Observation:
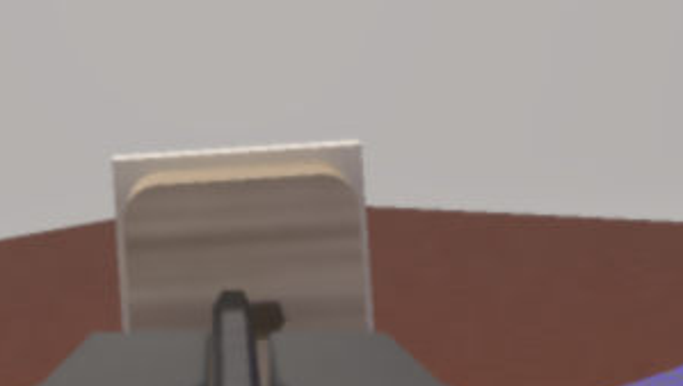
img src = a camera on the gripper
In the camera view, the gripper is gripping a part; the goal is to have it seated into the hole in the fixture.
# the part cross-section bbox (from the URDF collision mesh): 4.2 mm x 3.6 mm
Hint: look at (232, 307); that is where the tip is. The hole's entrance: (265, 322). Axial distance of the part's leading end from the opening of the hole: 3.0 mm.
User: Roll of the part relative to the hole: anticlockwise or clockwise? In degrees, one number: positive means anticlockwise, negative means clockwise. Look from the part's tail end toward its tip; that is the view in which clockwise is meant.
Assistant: -3.7
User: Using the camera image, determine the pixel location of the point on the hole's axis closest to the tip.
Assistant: (266, 327)
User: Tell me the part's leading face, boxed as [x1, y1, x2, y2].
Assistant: [213, 289, 251, 324]
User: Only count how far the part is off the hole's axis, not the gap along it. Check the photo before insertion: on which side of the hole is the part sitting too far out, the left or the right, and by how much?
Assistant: The left, 3.5 mm
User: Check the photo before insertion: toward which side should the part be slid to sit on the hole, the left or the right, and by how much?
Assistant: The right, 3.5 mm
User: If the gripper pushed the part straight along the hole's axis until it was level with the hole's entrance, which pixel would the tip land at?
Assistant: (232, 302)
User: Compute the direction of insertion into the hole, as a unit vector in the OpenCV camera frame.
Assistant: [0.00, 0.00, 1.00]
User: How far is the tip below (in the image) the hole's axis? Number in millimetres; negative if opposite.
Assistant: -2.1
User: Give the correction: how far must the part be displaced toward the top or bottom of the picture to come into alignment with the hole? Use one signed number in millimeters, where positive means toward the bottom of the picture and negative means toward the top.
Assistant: +2.1 mm
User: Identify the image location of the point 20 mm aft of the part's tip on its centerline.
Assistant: (234, 343)
